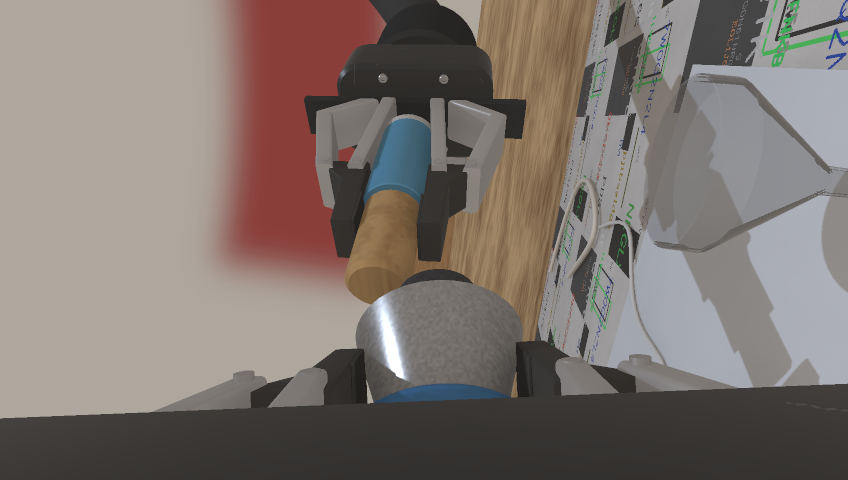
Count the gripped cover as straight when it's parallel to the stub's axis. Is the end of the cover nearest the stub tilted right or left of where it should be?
left
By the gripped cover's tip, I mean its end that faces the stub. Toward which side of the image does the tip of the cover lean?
Left
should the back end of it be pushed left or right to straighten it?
left
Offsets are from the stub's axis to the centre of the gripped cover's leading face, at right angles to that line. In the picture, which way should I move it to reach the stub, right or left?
left
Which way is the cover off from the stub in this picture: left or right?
right
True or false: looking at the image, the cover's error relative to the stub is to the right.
True
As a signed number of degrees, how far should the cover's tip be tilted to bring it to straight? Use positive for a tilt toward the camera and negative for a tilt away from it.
+5°
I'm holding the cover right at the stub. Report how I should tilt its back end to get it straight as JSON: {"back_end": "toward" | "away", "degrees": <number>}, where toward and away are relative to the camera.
{"back_end": "away", "degrees": 5}
